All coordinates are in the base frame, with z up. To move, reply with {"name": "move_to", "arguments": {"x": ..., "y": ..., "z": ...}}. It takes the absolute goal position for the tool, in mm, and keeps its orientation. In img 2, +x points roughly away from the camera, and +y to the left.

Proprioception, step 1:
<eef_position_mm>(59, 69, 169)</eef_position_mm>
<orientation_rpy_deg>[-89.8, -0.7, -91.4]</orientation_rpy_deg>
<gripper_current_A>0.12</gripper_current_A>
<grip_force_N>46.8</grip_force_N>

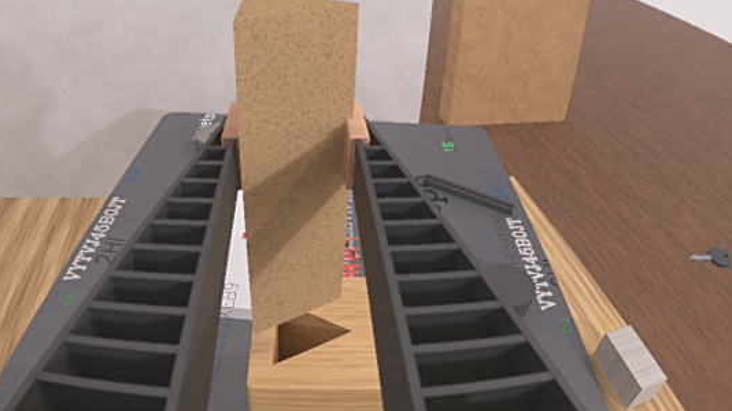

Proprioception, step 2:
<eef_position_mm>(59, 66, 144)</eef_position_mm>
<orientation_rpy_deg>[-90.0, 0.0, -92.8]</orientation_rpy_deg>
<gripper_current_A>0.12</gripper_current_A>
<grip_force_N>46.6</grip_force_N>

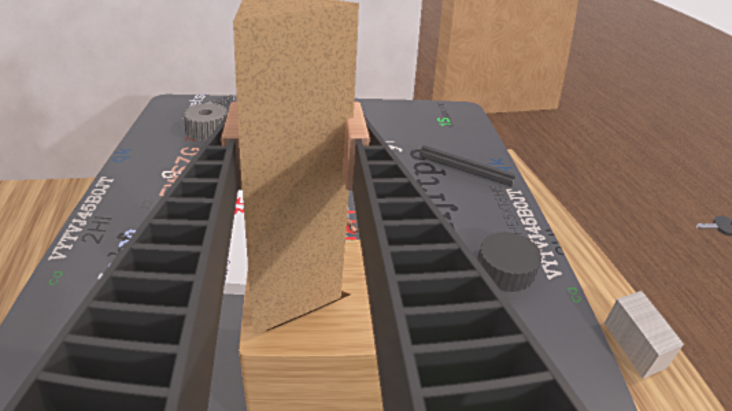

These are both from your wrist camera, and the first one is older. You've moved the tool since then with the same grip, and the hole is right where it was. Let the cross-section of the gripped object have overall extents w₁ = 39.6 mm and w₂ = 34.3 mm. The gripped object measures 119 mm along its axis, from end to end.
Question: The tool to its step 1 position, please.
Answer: {"name": "move_to", "arguments": {"x": 59, "y": 69, "z": 169}}
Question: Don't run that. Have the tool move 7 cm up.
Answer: {"name": "move_to", "arguments": {"x": 59, "y": 66, "z": 214}}
